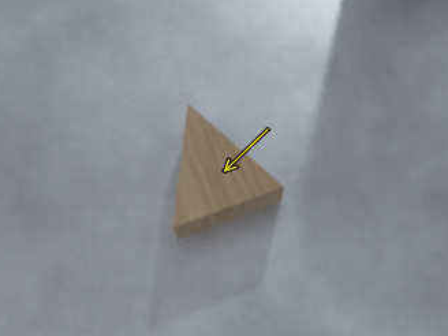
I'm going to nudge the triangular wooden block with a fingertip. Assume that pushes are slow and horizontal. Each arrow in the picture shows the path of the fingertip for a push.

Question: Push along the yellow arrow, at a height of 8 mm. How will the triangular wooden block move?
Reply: It slides along with almost no turn.
